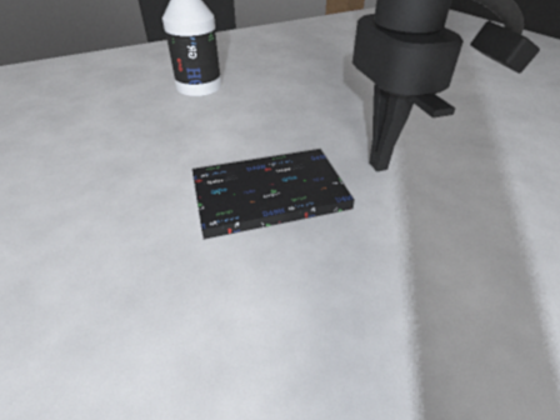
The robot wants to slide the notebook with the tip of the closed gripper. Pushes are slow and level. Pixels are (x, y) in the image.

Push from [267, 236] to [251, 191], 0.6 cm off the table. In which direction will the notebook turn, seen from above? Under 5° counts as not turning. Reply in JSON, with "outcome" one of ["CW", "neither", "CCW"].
{"outcome": "CW"}
